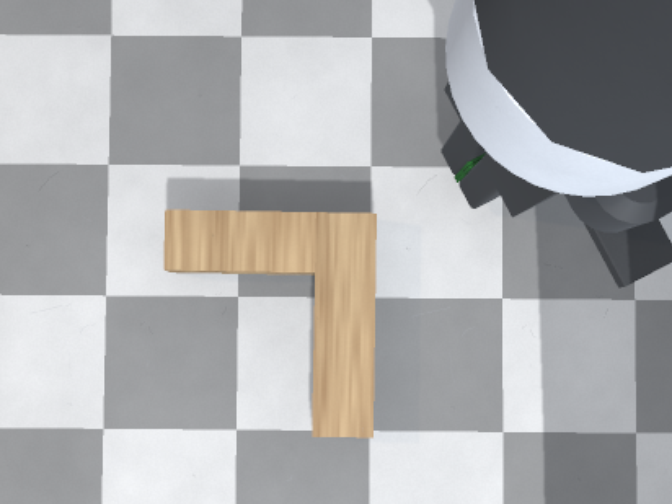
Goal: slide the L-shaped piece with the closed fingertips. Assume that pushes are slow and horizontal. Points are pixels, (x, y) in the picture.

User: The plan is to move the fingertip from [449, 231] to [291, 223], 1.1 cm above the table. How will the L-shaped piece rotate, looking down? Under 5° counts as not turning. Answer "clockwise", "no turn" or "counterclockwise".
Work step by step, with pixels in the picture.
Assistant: In the picture, it goes mostly left.
The center of mass is at [302, 291].
The push's line passes above the center of mass.
Pushing left, above the center of mass, turns it counterclockwise.
Answer: counterclockwise
